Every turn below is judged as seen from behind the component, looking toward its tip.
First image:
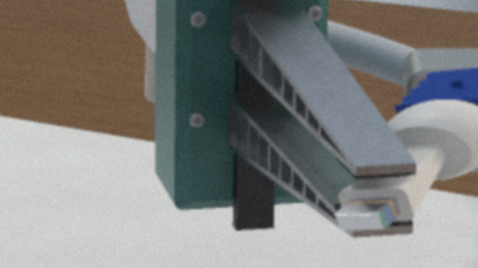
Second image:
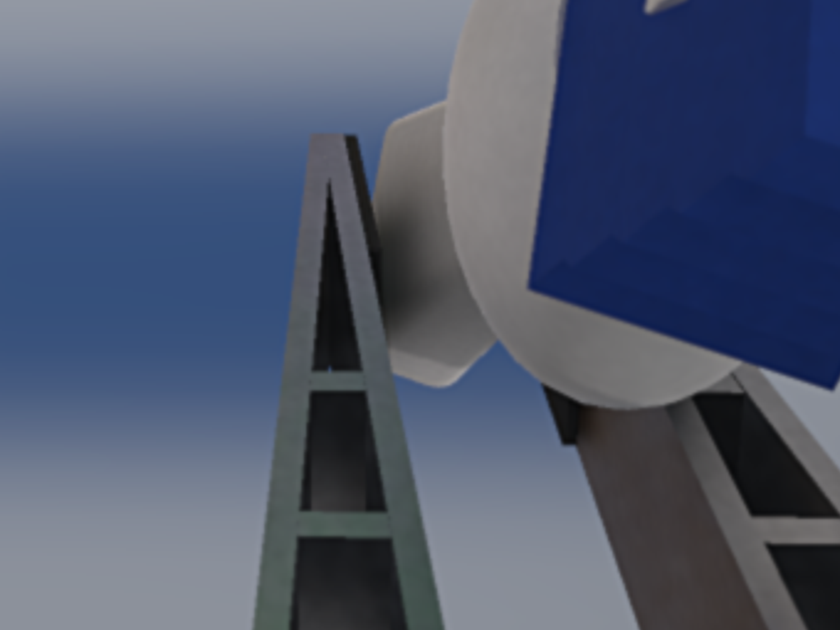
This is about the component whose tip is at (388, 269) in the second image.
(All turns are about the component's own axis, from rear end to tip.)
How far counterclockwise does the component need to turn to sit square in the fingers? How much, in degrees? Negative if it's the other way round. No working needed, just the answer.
16
